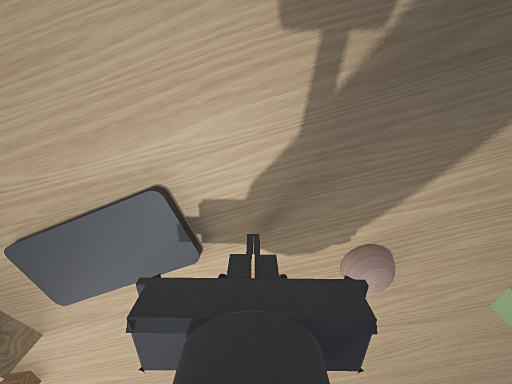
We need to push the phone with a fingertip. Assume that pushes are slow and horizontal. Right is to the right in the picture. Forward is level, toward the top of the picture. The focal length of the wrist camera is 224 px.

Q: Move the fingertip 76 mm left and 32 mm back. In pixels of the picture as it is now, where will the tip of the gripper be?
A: [166, 269]

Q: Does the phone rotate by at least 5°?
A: Yes.
